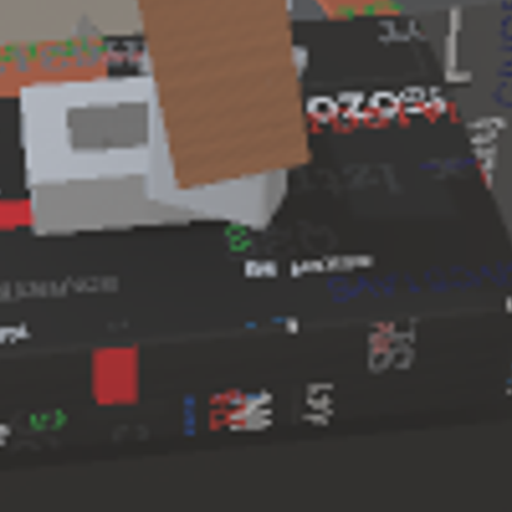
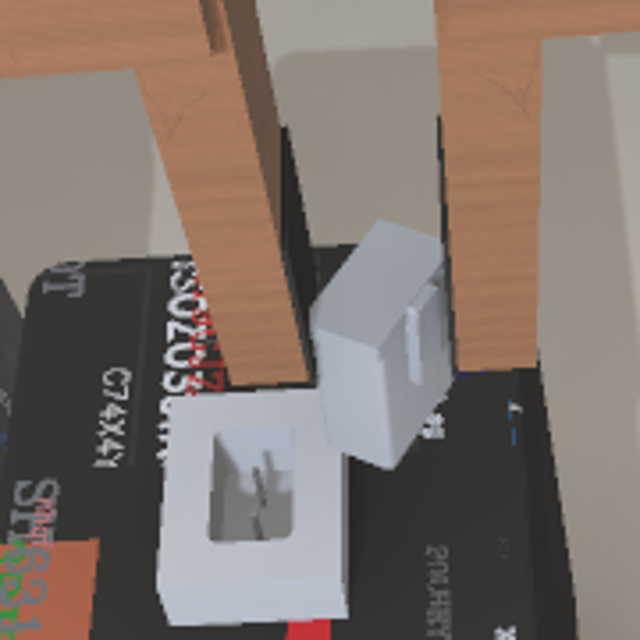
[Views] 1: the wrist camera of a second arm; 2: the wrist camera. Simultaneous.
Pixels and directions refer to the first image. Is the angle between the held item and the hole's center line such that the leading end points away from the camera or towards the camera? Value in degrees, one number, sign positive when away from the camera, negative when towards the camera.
0.3

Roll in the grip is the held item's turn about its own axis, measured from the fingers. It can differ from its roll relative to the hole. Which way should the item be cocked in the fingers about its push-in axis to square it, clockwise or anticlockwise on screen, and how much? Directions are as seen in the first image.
anticlockwise, 29.1°

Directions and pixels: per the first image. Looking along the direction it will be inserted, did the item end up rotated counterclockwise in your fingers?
No

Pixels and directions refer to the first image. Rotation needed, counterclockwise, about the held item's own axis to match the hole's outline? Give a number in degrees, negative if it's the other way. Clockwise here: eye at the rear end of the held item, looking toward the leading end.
29.1

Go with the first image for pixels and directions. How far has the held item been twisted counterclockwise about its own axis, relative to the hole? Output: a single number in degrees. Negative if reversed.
-29.1

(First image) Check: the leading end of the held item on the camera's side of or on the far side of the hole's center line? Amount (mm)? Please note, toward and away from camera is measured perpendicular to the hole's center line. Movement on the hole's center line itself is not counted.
camera's side, 14.3 mm
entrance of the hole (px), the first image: (131, 124)
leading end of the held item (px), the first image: (216, 194)
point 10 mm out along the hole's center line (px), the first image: (129, 58)
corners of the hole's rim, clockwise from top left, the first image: (64, 108), (188, 97), (198, 141), (71, 152)
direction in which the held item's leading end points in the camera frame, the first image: [-0.02, 0.76, 0.65]
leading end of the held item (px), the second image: (391, 413)
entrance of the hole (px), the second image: (252, 483)
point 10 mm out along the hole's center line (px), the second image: (238, 426)
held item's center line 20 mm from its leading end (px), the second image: (378, 283)
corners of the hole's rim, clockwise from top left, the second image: (214, 429), (295, 425), (292, 538), (207, 543)
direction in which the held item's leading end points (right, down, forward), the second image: [0.07, 0.55, 0.83]
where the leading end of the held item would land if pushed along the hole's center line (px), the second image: (391, 416)
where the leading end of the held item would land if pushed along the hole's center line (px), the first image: (216, 197)
